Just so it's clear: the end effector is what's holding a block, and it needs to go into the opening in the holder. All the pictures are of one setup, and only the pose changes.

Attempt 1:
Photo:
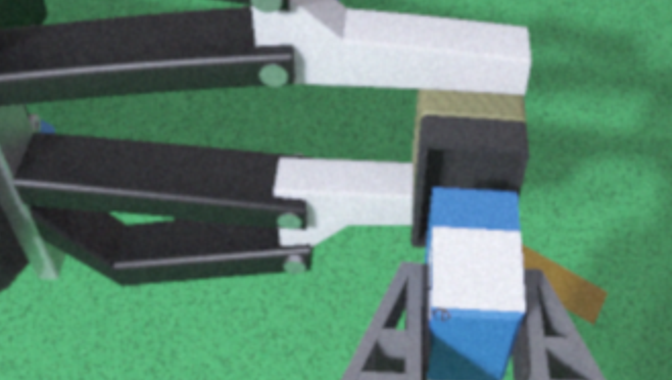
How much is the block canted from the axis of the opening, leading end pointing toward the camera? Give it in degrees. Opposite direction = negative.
0
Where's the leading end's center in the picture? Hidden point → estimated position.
(467, 231)

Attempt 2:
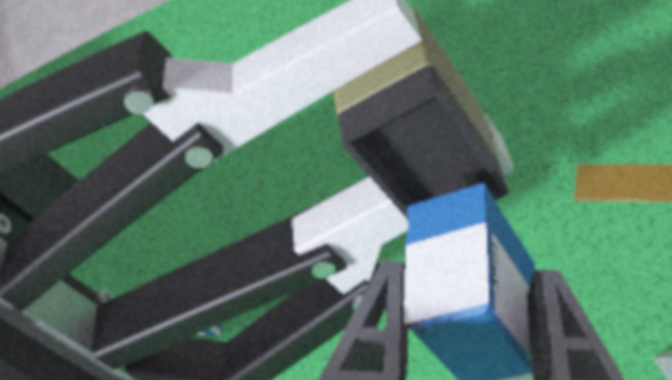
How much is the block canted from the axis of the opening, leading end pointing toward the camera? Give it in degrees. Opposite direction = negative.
2
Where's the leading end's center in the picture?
(474, 231)

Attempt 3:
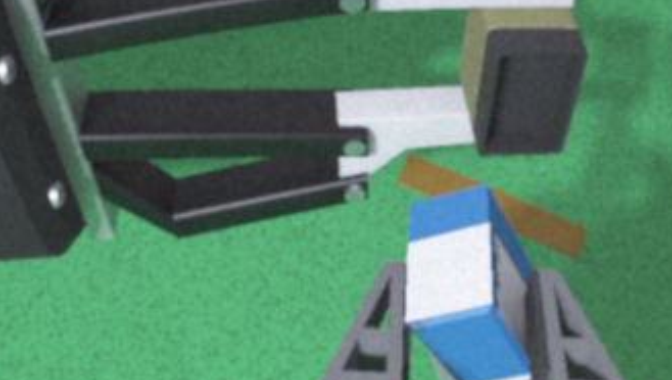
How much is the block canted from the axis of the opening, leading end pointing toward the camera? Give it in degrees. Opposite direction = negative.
-3
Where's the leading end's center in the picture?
(473, 231)

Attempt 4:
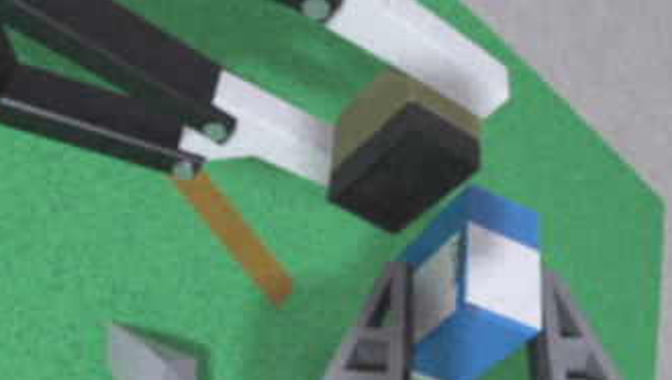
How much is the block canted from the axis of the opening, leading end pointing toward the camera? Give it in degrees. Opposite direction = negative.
0
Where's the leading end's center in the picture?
(464, 231)

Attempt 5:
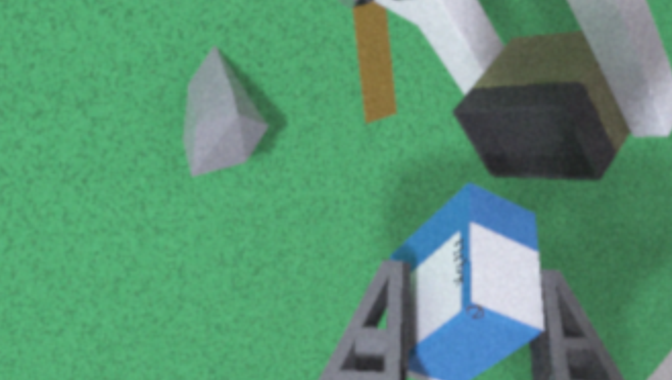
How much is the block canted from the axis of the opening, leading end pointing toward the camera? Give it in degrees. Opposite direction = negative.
-16
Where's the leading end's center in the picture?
(460, 231)

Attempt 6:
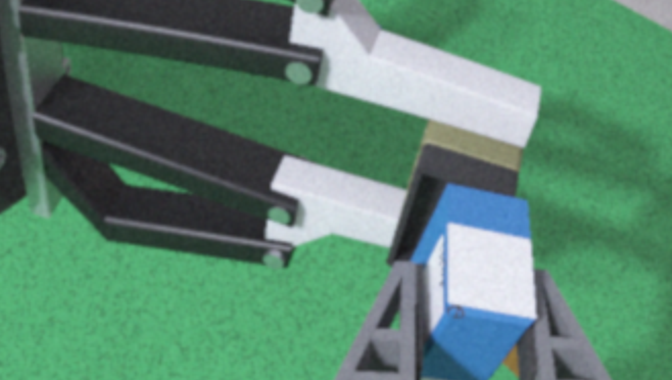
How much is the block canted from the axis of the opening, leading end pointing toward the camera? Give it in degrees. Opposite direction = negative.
4
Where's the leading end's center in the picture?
(464, 231)

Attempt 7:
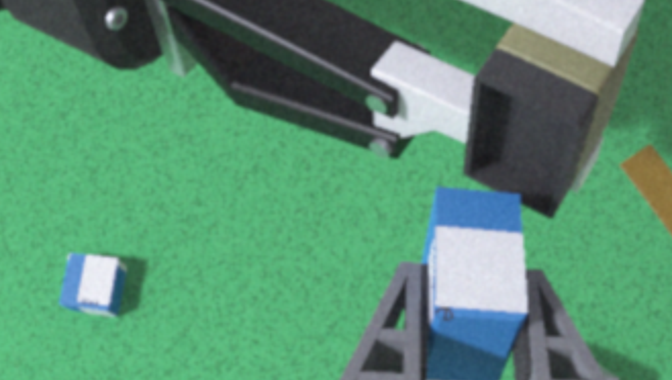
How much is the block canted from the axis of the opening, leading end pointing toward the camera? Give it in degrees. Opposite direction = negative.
-16
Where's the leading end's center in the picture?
(466, 231)

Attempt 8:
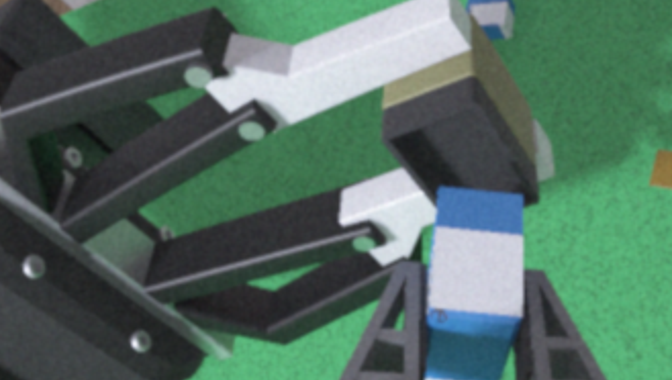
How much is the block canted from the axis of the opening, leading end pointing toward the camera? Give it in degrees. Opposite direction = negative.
1
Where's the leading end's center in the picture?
(473, 230)
